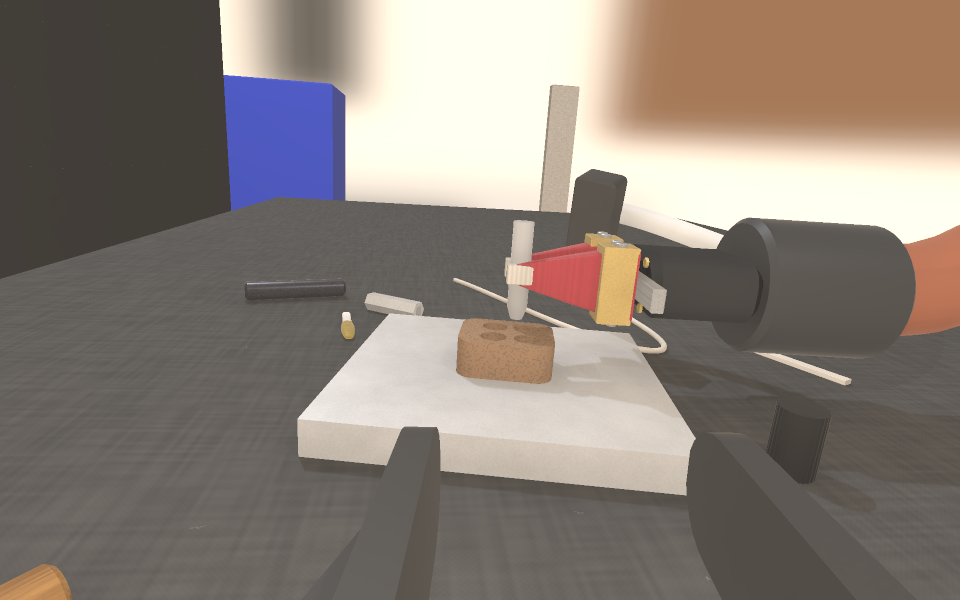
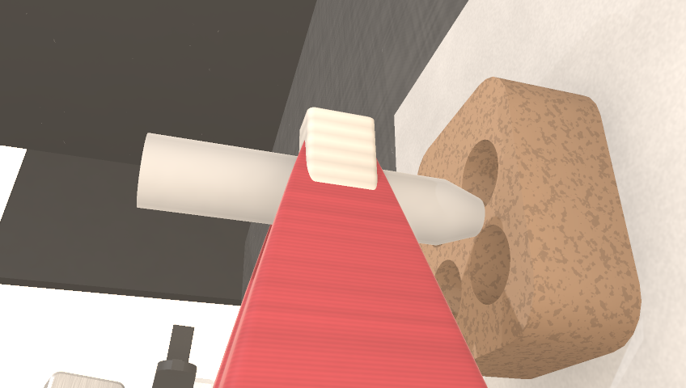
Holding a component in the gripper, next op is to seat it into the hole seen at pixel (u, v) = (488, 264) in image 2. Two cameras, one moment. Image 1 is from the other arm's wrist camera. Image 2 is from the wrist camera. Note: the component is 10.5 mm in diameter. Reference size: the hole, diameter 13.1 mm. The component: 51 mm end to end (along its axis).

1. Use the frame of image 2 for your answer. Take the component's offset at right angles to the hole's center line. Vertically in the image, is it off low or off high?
High
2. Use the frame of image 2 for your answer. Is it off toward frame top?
Yes
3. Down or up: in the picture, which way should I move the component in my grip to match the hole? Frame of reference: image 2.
down
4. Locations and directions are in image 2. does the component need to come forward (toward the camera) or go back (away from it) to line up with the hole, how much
back, 1.3 mm
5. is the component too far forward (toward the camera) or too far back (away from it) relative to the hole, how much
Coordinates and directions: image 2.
too far forward, 1.3 mm
